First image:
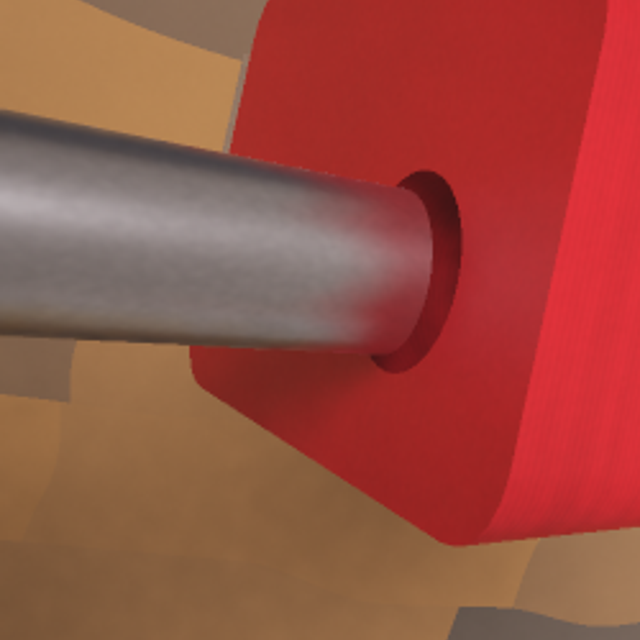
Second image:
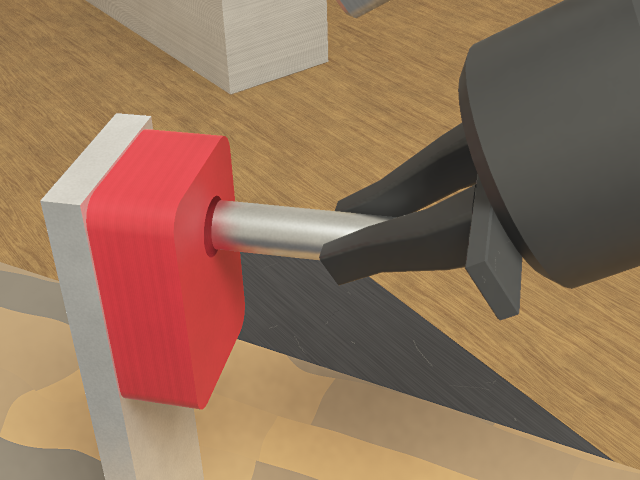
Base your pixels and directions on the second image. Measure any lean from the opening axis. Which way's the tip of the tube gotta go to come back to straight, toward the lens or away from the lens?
Away

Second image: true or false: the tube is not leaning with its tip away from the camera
true

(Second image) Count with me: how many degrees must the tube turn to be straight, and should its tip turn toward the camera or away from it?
1.6 degrees, away from the camera.

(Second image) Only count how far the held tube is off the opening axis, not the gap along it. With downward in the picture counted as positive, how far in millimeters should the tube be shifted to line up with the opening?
+0.8 mm
